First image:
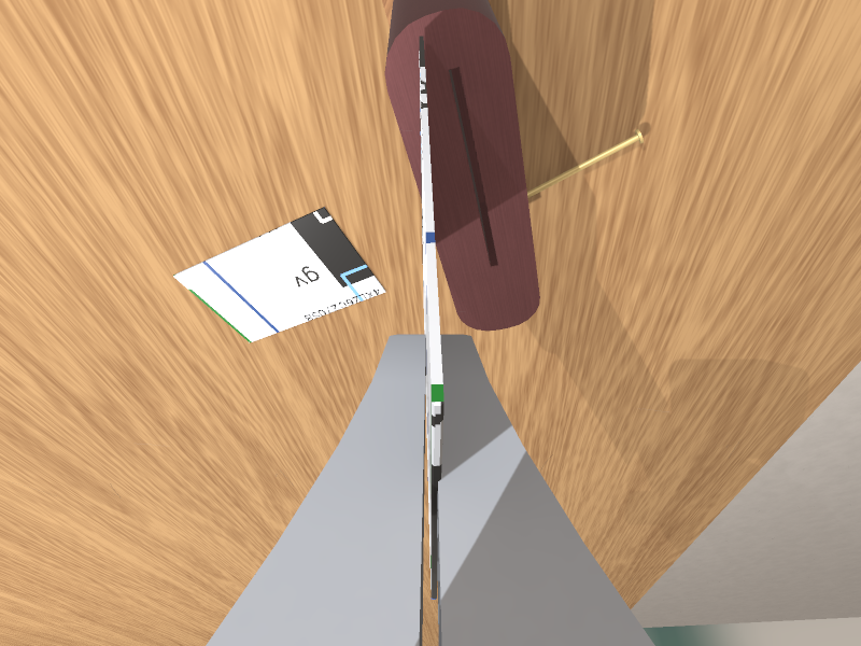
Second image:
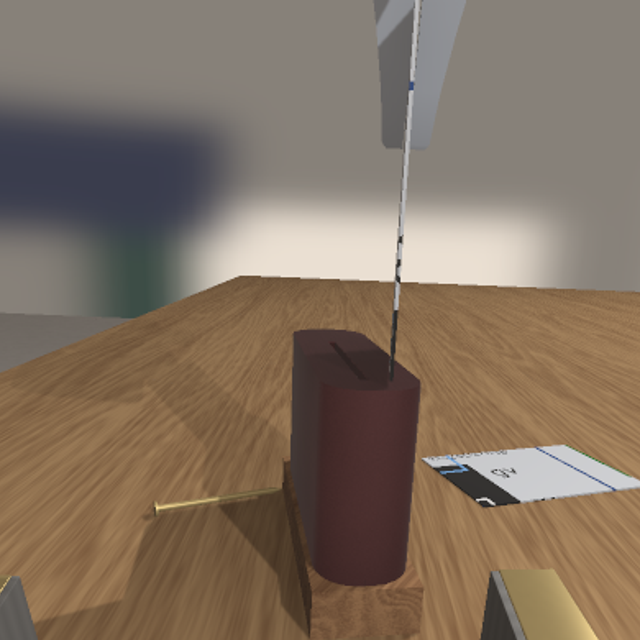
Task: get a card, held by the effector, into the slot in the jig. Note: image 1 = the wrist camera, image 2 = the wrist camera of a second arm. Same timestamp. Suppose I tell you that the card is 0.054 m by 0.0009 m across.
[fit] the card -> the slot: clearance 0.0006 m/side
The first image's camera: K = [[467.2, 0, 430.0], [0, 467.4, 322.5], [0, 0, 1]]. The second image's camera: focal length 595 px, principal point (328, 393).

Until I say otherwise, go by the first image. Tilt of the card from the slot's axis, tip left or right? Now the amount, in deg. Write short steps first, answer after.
Tip at (422, 163)
50 mm back along its center line: (427, 311)
If it were straight, that would be at (427, 311)
The difference has a component of 0.1 px left
At about 6.02 px/mm, that's 0.1 / 6.02 = 0.0 mm
Its tail end leans asin(0.0 / 50) = 0° that way
Final answer: 0 degrees

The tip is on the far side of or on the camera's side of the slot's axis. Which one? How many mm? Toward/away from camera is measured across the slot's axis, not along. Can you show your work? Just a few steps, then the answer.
The first image: tip at (422, 163), slot at (477, 183)
The second image: tip at (391, 360), slot at (345, 358)
Let g be the gap along the axis, d the offset away from the first image's camera, and s the offset to the right in the first image
s ≈ -12.7 mm
In the first image it looks -7.4 mm out along the axis: 0.51 g + 0.86 d + 0.09 s = -7.4
In the second image it looks -0.1 mm out along the axis: 0.98 g + 0.2 d - 0.01 s = -0.1
Solving: g = 1.4 mm, d = -8.1 mm
Final answer: 8.1 mm to the camera's side

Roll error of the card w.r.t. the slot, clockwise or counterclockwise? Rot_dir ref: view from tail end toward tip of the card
clockwise
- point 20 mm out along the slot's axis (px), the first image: (486, 230)
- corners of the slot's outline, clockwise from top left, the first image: (448, 71), (458, 69), (498, 264), (490, 266)
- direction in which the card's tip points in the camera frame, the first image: [-0.03, -0.73, 0.69]
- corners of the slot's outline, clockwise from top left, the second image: (328, 341), (334, 341), (368, 379), (360, 379)
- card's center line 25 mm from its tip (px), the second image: (397, 272)
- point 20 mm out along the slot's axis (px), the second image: (349, 291)
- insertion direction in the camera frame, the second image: [-0.04, 0.96, 0.26]
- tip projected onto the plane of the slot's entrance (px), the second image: (391, 365)
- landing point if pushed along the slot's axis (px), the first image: (422, 160)
